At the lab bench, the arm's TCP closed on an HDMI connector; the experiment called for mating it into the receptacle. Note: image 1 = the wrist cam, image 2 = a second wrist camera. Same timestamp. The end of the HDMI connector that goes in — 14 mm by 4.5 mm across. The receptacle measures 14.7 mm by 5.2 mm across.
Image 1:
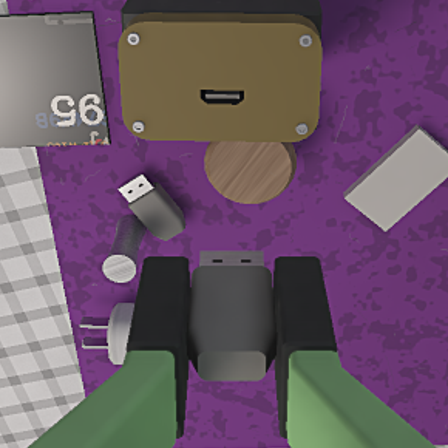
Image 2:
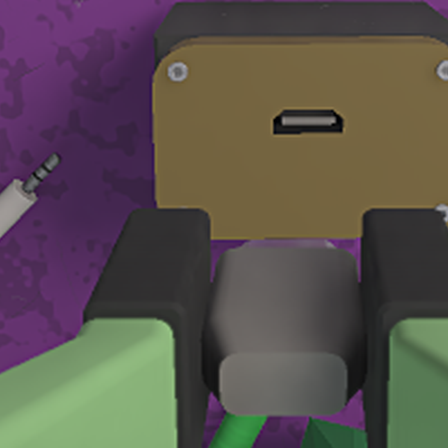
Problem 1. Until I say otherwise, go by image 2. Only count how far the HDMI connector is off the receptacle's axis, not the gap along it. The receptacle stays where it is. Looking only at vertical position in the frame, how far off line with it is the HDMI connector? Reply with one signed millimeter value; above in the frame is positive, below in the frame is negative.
+2.6 mm
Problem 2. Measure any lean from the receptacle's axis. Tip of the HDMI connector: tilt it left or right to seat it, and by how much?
Left by 2°
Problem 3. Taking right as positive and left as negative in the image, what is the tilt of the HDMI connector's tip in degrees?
2°
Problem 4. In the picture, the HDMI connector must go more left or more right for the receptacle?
More right
